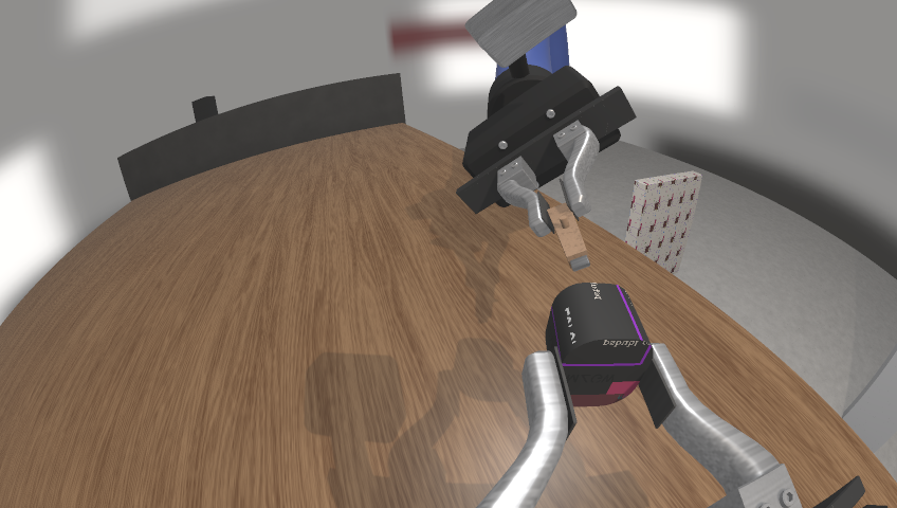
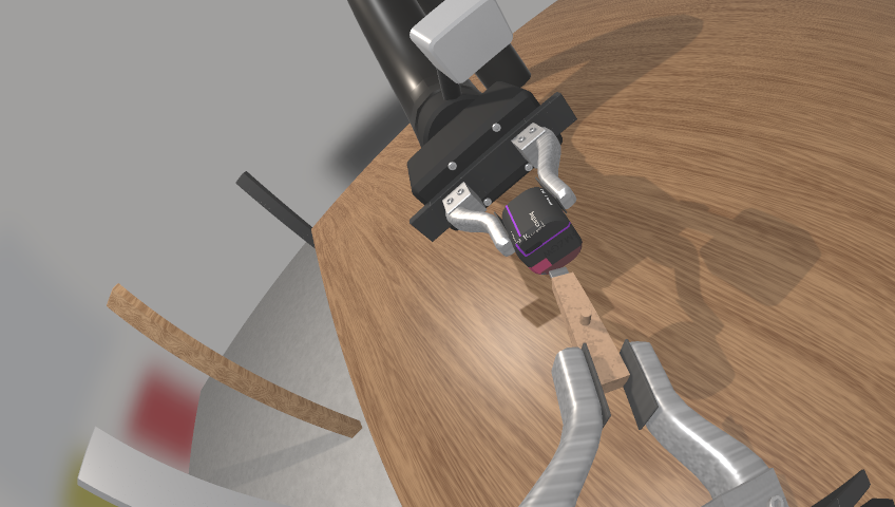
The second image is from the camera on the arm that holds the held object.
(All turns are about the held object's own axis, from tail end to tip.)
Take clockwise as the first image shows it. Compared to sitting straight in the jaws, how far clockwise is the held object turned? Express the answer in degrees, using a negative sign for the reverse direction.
12
